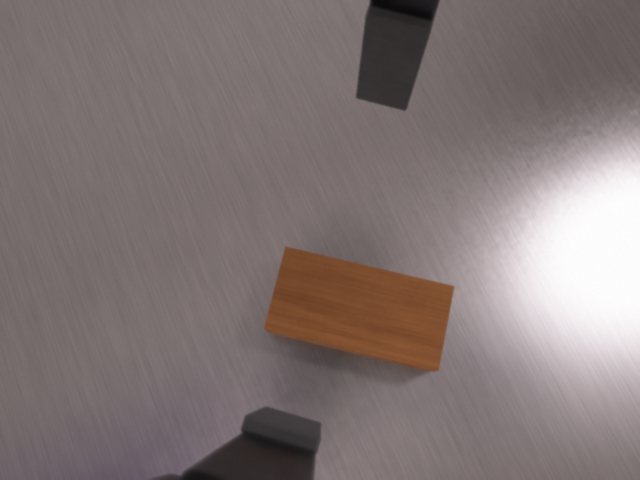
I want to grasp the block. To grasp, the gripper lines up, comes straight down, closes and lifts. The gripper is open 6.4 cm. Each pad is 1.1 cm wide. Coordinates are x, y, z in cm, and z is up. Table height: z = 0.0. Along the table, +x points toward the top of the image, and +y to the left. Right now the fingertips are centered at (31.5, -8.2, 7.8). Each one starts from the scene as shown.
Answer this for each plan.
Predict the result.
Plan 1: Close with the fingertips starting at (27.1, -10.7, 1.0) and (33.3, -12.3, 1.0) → It's held firmly, and lifts cleanly.
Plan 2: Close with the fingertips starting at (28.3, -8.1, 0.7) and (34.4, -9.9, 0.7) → It's held firmly, and lifts cleanly.
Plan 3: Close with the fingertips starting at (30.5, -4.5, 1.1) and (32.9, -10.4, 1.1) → It slips out as the fingers close.
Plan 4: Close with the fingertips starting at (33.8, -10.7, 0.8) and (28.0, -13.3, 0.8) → It slips out as the fingers close.
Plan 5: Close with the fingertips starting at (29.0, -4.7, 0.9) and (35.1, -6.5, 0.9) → The fingers miss it, and close on air.
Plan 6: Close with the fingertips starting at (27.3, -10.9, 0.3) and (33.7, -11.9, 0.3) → It's held firmly, and lifts cleanly.
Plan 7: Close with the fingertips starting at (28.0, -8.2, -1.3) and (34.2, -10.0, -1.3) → A finger hits the table on the way in.
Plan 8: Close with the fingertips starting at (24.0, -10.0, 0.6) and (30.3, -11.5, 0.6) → A finger hits the block on the way in.
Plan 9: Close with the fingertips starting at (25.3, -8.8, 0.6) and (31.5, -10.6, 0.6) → A finger hits the block on the way in.
